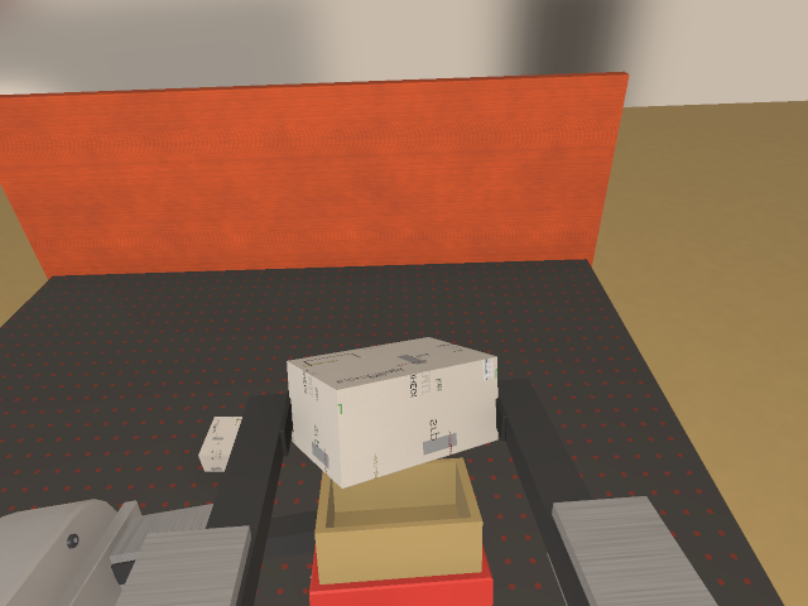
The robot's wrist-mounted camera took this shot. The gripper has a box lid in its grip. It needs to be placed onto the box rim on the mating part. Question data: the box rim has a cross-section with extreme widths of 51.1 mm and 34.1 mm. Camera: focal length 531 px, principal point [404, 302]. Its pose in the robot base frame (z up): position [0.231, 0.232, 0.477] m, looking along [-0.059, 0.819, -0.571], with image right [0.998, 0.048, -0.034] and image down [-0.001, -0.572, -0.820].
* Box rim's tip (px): [396, 491]
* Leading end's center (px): [394, 441]
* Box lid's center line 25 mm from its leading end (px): [391, 366]
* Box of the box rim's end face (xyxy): [314, 457, 482, 533]
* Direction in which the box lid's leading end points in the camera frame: [0.03, 0.99, 0.15]
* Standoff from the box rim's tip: 19.1 mm
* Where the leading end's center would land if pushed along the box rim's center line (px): [396, 491]

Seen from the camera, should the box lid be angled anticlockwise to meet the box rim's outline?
No

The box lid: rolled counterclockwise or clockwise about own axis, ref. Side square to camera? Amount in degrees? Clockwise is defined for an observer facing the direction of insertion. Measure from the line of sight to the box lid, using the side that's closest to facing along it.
Counterclockwise, 30 deg

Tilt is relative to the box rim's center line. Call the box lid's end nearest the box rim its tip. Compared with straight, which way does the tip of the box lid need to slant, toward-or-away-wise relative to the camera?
Away from the camera

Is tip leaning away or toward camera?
toward

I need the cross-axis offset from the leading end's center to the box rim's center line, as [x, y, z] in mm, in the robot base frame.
[0.1, -0.1, 0.0]

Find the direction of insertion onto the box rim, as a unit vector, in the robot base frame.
[0.01, -0.30, -0.95]

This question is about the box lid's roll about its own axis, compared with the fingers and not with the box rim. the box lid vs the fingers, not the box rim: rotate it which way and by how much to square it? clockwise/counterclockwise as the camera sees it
clockwise, 28°

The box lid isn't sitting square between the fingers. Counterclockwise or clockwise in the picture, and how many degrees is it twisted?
Counterclockwise, 28°

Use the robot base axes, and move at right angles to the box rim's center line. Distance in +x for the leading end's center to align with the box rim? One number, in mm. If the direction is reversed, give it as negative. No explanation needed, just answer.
0.1
